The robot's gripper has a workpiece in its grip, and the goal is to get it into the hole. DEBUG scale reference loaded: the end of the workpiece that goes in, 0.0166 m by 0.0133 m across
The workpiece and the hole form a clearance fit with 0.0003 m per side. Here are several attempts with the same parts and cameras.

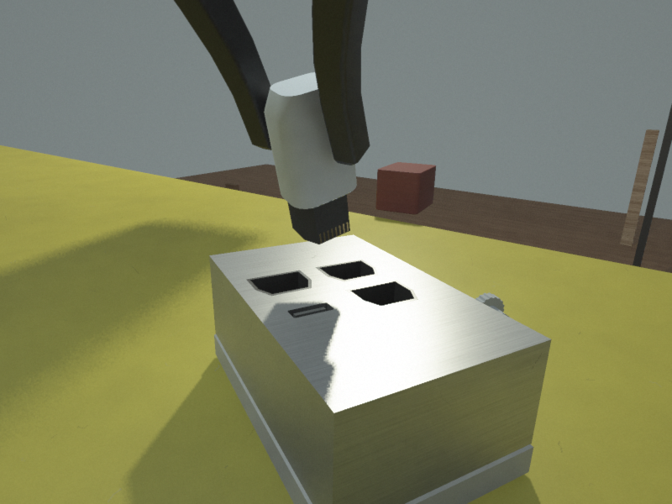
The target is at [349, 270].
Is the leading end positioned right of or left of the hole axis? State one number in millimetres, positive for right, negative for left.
-9

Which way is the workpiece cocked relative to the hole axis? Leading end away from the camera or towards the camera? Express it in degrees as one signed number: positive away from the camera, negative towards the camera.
20.0
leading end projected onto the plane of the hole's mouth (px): [324, 275]

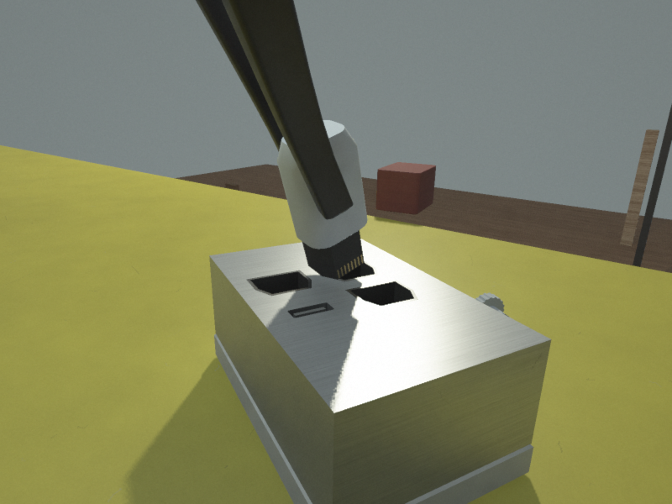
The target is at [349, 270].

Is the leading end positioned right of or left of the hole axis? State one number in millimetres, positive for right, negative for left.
-4

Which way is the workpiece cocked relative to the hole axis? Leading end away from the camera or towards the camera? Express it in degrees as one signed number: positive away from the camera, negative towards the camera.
19.3
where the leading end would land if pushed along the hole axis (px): [338, 272]

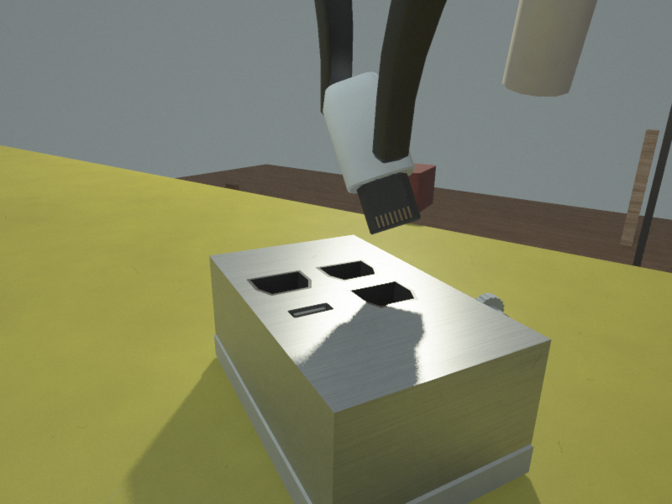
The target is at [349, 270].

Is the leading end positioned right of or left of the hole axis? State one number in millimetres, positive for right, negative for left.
14

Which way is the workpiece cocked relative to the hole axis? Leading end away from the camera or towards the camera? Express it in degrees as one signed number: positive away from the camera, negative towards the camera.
-20.7
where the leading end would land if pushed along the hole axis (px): [392, 281]

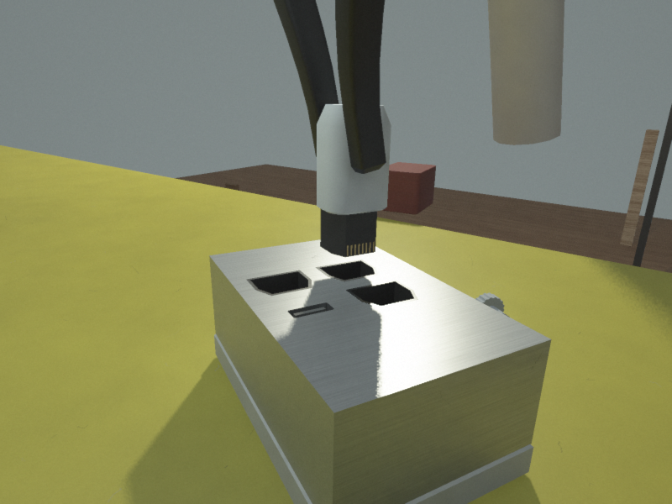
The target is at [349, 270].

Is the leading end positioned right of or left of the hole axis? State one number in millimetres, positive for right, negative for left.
0

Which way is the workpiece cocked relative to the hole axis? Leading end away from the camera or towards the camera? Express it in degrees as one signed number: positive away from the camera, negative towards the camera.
0.0
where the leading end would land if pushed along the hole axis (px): [349, 270]

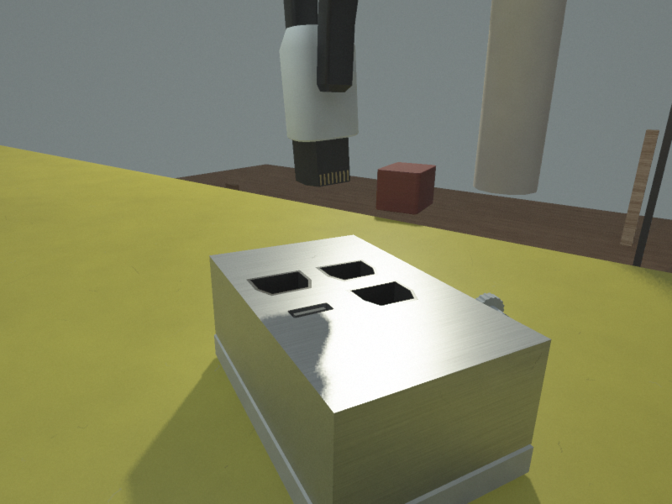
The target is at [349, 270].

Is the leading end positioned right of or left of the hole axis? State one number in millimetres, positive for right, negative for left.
-9

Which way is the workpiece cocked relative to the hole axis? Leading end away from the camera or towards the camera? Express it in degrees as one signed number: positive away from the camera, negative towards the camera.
2.6
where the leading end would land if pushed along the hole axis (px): [325, 263]

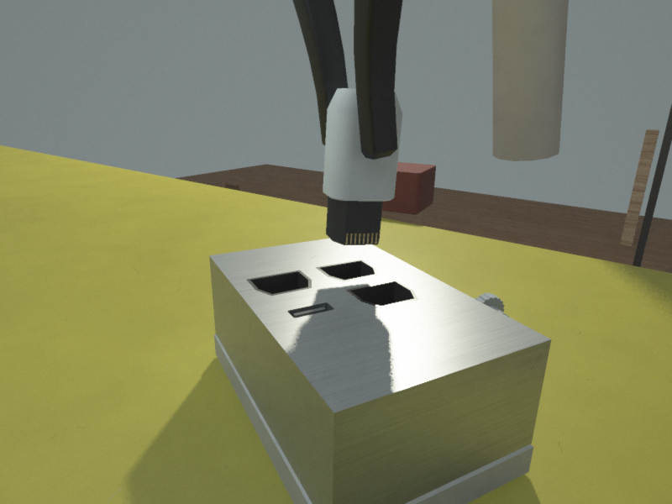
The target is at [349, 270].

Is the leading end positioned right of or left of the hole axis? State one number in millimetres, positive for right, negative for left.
1

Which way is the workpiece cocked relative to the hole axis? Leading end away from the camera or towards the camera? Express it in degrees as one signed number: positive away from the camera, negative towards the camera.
-2.0
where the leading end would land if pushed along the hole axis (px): [353, 273]

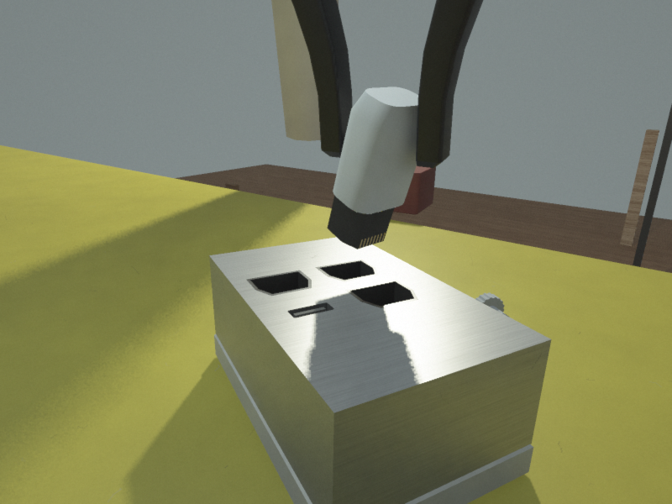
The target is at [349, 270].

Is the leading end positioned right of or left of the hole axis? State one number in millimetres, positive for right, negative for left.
2

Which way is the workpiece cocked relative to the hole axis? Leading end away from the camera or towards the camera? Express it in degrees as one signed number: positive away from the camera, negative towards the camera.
17.9
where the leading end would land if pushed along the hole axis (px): [356, 272]

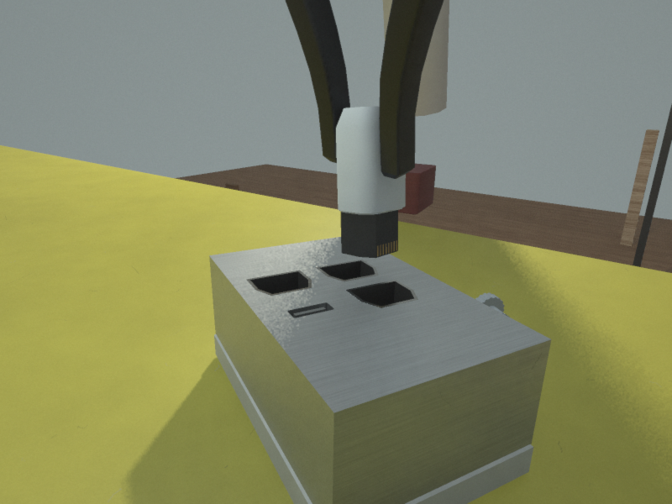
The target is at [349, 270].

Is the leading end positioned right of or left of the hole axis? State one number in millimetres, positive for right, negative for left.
7

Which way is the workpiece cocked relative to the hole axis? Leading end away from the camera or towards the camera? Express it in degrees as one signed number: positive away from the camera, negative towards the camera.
-4.6
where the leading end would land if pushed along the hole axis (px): [371, 270]
